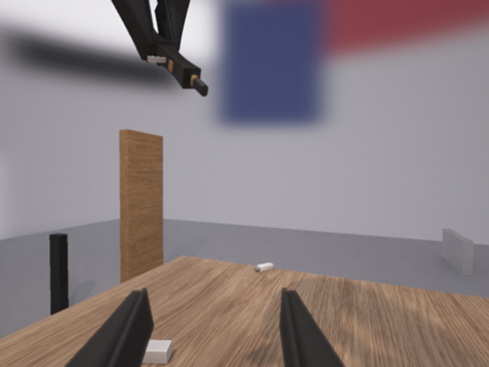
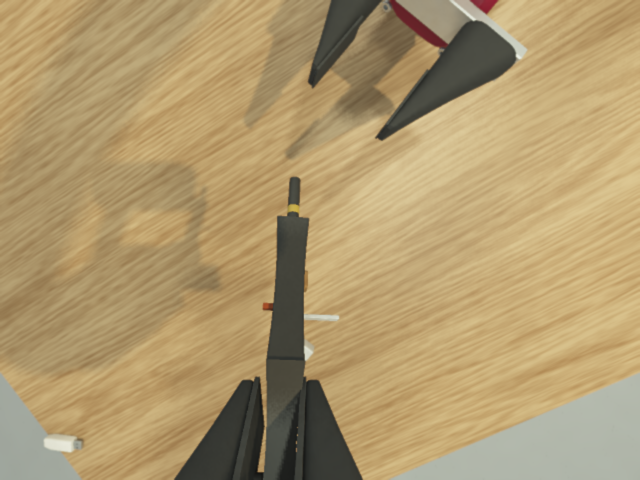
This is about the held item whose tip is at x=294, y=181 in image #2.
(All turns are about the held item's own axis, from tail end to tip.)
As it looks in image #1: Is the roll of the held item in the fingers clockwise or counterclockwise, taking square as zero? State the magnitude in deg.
counterclockwise, 7°
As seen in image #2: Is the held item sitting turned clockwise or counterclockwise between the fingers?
clockwise
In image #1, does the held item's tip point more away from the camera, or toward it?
toward
